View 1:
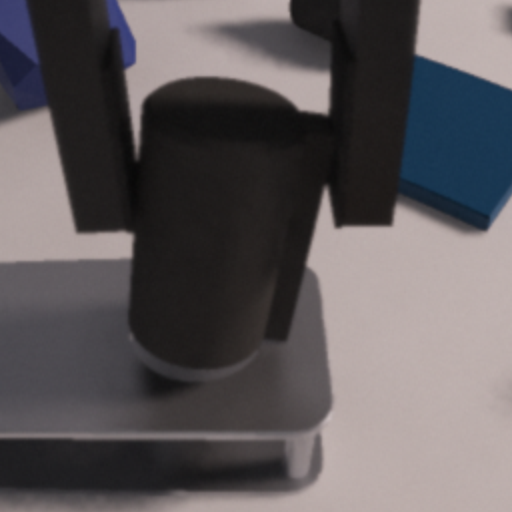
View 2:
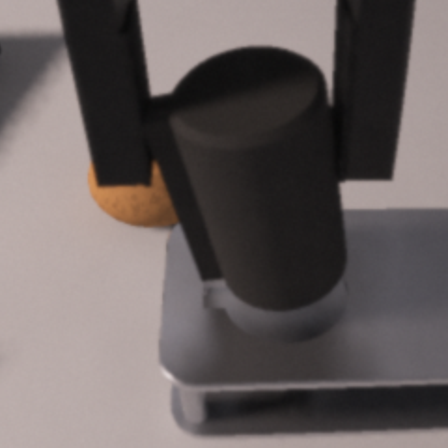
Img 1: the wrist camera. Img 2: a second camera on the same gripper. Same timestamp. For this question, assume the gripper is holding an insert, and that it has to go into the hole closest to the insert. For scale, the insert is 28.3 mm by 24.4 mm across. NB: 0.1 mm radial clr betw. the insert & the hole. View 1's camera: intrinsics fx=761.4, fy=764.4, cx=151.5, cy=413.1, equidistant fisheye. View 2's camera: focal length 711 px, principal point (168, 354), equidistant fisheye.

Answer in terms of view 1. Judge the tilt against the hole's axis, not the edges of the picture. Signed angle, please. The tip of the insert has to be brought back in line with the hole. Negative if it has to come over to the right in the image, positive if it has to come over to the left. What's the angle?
-8°

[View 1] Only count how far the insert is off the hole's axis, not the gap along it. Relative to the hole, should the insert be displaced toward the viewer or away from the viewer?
Away from the viewer

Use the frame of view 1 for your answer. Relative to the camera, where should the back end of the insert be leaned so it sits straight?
Toward the camera

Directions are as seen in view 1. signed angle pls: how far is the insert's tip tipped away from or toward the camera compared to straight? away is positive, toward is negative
-4°

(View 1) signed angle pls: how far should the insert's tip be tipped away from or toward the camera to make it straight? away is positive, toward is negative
+4°
